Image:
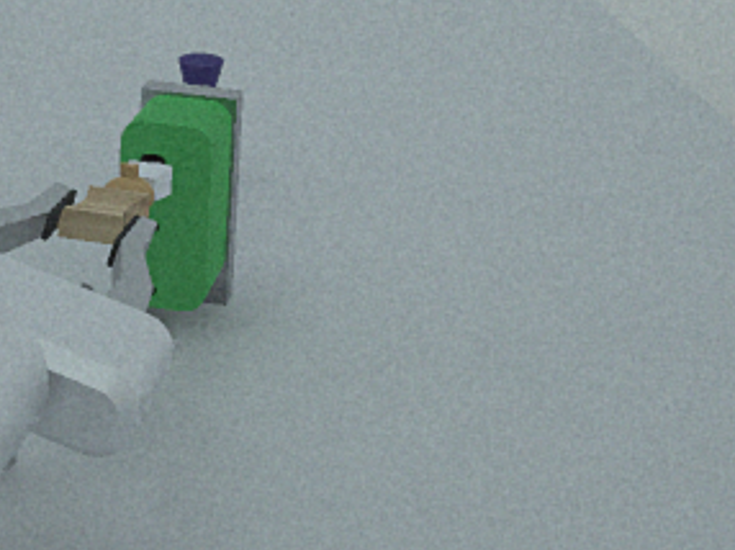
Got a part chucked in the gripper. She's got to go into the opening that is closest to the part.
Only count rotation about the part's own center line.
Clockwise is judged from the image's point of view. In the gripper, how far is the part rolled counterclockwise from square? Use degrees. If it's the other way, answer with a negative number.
+15.1
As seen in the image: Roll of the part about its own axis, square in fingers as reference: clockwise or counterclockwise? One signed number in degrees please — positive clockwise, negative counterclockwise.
-15.1
